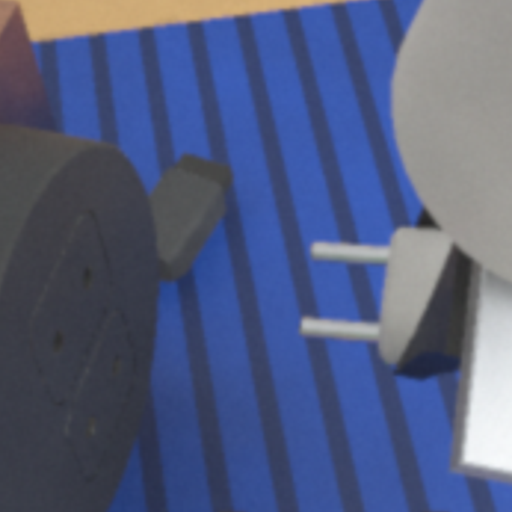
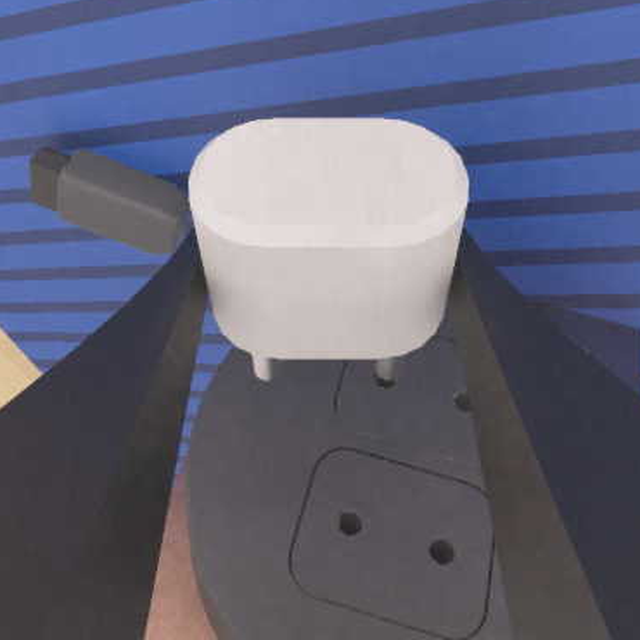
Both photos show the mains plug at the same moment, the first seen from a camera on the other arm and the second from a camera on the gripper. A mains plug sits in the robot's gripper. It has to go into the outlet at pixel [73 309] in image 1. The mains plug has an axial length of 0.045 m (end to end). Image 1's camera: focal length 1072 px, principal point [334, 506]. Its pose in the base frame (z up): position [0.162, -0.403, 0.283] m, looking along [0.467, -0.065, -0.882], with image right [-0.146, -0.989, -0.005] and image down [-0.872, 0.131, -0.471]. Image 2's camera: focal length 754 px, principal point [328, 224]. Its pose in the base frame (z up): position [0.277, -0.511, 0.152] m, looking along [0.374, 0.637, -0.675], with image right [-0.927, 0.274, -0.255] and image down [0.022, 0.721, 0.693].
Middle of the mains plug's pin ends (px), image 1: [306, 289]
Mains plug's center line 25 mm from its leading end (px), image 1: [414, 297]
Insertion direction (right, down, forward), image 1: [-0.97, -0.21, 0.12]
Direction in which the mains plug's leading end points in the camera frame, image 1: [-0.98, -0.10, 0.14]
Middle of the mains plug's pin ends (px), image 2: [328, 369]
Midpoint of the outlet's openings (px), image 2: [396, 536]
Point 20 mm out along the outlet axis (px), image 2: [414, 495]
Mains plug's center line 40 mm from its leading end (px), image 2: [328, 199]
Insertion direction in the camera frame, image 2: [-0.10, 0.67, 0.73]
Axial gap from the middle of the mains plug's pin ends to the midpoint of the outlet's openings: 0.0492 m
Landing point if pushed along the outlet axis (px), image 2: [304, 497]
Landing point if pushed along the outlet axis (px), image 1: [105, 250]

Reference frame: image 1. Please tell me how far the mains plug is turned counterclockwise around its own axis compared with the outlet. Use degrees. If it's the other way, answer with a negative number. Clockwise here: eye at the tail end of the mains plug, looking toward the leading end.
15

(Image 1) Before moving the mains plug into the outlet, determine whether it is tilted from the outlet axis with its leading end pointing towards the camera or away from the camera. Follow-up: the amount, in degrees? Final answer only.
0 deg

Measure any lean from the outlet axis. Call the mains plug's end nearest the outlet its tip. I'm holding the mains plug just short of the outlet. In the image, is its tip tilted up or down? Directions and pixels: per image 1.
Down

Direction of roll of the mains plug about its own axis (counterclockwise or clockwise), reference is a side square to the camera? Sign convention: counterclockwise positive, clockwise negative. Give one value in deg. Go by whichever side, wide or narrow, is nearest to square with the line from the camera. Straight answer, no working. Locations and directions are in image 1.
-25

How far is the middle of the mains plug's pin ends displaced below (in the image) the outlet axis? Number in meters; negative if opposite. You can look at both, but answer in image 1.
-0.0146

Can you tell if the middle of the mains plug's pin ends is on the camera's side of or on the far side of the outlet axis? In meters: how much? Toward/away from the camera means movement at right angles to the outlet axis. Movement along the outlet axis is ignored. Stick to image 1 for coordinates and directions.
Far side, 0.0135 m
